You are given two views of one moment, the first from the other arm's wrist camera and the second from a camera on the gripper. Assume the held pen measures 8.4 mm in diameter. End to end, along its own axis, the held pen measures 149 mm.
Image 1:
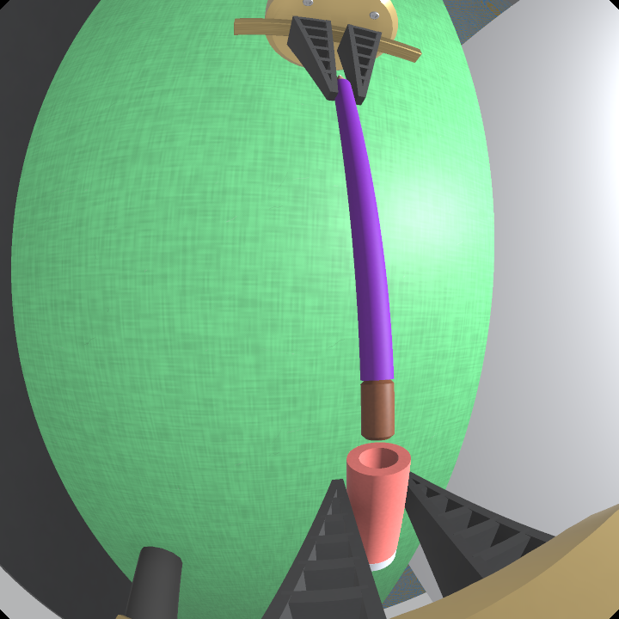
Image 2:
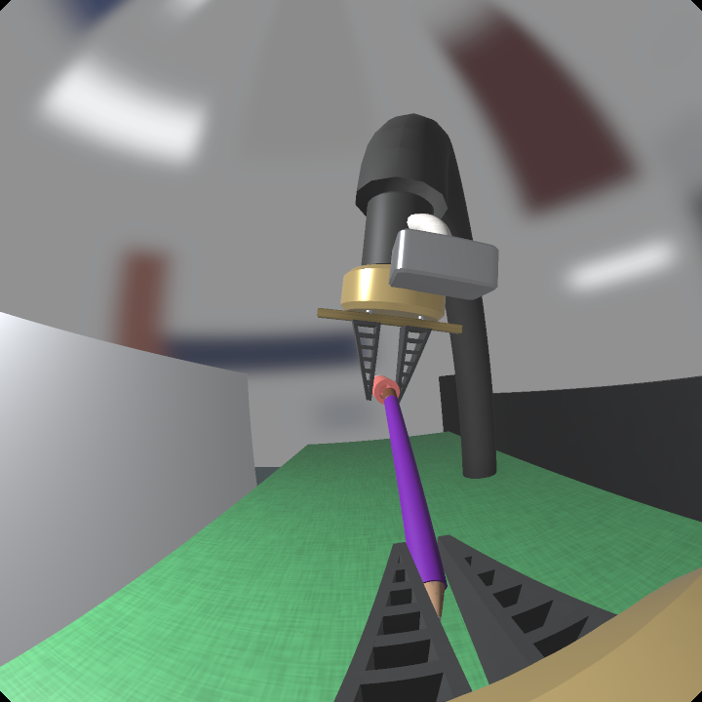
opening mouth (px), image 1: [378, 457]
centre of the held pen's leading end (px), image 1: [377, 437]
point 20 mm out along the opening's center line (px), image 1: [380, 386]
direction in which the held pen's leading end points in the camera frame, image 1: [0.02, 0.97, -0.23]
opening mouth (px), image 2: [387, 392]
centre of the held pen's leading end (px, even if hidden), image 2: [389, 393]
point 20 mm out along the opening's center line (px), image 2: [391, 396]
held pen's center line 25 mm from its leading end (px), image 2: [392, 409]
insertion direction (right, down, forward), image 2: [-0.03, 0.01, 1.00]
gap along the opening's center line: 6.3 mm
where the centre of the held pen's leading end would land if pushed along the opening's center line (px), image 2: [387, 391]
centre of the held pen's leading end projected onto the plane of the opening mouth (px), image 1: [377, 457]
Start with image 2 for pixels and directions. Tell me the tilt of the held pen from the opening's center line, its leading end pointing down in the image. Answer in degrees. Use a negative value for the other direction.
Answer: -14
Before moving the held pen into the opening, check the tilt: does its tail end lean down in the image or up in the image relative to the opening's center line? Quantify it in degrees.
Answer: down, 14 degrees
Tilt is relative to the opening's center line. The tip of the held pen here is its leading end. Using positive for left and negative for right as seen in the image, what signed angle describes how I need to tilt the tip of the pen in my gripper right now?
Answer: 4°
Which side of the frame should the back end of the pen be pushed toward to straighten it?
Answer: Right
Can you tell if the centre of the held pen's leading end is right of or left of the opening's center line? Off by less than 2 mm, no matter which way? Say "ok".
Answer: ok
